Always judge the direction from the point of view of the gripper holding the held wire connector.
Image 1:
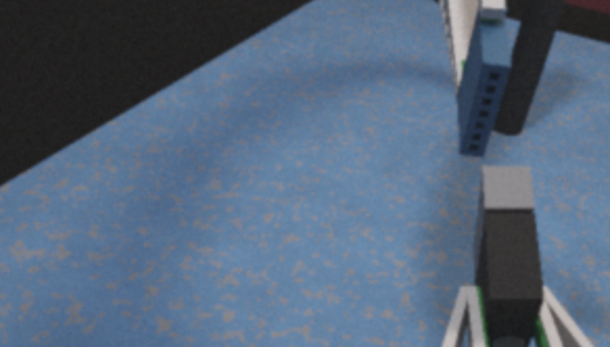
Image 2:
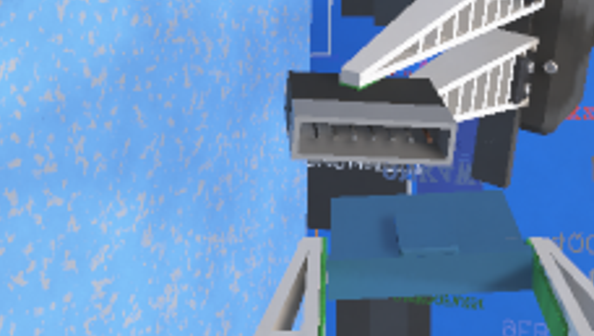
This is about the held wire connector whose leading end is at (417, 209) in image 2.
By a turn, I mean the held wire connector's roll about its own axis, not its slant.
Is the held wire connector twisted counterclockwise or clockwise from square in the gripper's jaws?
counterclockwise
